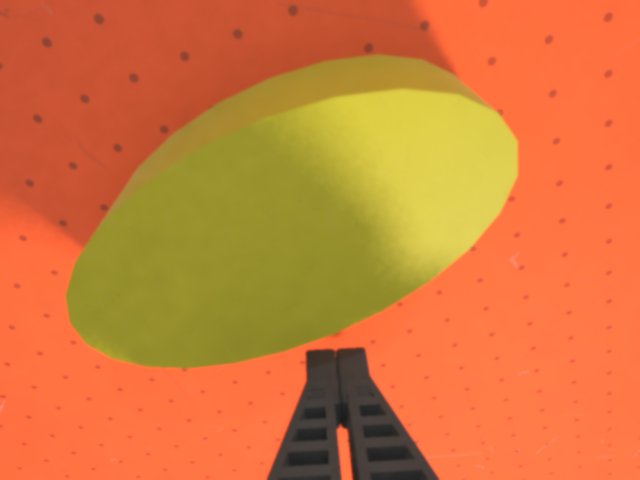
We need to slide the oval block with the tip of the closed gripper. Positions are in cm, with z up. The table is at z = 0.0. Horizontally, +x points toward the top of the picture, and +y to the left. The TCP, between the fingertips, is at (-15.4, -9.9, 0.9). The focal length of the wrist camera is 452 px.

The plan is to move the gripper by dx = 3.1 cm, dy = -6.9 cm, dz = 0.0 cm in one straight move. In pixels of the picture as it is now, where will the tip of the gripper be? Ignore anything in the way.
(577, 279)

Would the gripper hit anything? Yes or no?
No
